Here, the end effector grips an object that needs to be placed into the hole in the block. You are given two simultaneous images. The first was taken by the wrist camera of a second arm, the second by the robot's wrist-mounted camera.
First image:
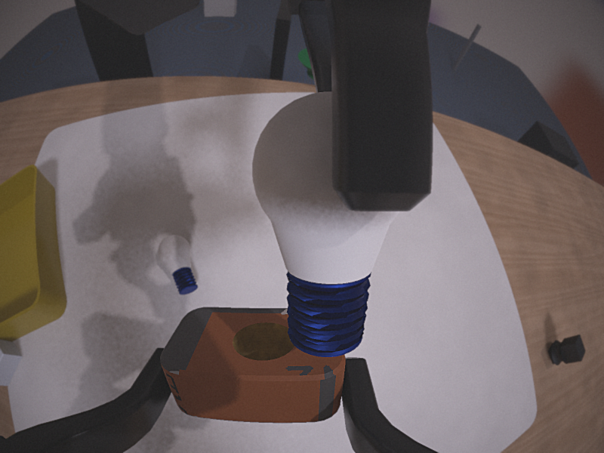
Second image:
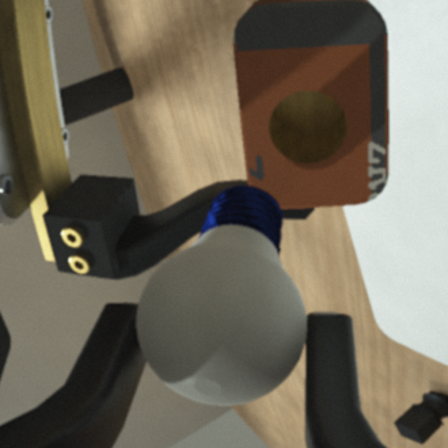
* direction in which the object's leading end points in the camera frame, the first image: [0.00, 0.97, 0.25]
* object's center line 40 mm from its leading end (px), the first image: (331, 97)
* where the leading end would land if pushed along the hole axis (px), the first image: (323, 373)
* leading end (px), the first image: (325, 334)

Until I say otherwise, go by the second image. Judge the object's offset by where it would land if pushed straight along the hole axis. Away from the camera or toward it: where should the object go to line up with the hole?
Toward it

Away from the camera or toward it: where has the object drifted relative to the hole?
Away from it
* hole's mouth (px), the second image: (308, 128)
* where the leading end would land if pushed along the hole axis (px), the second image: (252, 189)
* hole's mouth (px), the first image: (264, 339)
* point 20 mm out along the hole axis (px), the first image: (258, 262)

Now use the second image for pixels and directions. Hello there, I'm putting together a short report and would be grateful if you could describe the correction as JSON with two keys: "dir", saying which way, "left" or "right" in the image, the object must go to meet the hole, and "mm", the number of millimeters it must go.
{"dir": "right", "mm": 9.3}

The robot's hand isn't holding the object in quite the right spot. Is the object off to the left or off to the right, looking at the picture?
It's off to the left.
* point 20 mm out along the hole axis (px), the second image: (307, 175)
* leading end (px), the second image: (246, 215)
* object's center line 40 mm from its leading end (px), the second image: (208, 384)
